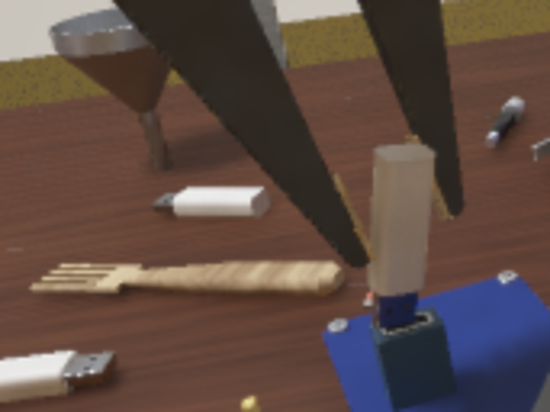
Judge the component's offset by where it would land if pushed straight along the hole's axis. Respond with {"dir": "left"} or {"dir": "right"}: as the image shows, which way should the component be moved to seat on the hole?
{"dir": "right"}
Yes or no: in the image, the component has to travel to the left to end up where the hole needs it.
No
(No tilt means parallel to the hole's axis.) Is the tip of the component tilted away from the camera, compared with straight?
Yes
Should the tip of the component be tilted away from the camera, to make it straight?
No
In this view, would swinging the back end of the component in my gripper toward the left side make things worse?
No
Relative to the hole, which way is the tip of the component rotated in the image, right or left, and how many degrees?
Left, 13 degrees
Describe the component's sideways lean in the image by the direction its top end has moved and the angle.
Right, 13°
